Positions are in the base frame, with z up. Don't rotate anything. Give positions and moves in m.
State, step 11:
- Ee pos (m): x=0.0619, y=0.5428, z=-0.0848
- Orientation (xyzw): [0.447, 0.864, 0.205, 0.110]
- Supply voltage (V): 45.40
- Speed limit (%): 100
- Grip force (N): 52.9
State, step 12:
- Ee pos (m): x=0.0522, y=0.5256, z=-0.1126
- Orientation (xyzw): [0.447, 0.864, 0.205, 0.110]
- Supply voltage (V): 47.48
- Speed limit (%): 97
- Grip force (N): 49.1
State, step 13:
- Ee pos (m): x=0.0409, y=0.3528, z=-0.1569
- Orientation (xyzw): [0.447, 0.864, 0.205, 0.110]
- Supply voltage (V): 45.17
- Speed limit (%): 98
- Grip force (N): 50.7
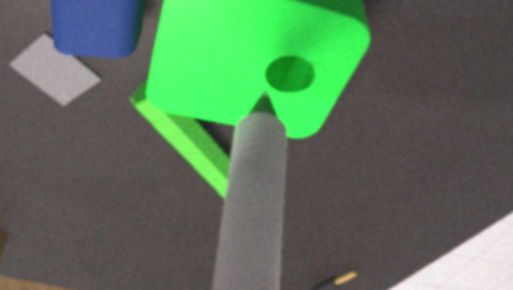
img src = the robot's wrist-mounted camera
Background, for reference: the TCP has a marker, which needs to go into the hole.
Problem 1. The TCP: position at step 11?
x=0.0619, y=0.5428, z=-0.0848

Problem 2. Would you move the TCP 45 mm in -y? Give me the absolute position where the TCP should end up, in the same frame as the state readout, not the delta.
x=0.0409, y=0.3078, z=-0.1569

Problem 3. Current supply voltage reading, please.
45.17 V

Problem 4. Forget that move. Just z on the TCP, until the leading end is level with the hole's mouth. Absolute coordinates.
x=0.0409, y=0.3528, z=-0.1703
